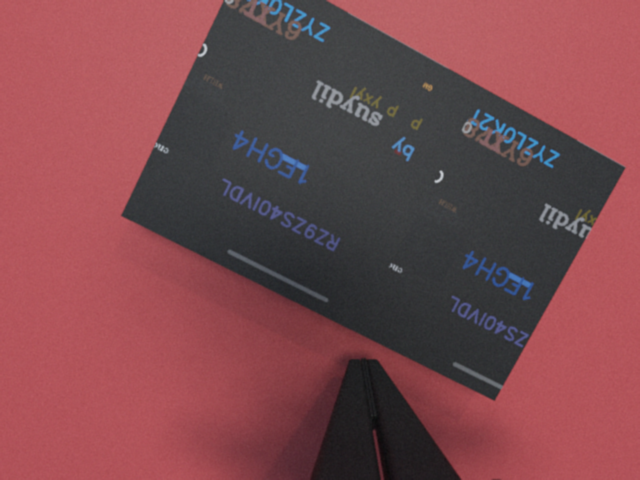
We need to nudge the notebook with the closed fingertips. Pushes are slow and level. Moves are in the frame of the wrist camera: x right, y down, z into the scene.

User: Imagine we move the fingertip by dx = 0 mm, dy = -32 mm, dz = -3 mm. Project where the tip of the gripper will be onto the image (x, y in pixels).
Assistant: (364, 271)

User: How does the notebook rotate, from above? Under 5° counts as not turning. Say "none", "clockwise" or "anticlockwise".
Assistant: none

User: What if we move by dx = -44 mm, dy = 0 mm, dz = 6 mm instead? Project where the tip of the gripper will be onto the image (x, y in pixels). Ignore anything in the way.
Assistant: (236, 359)

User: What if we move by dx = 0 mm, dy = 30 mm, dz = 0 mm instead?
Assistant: (362, 455)

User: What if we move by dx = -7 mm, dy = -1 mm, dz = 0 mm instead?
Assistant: (342, 362)
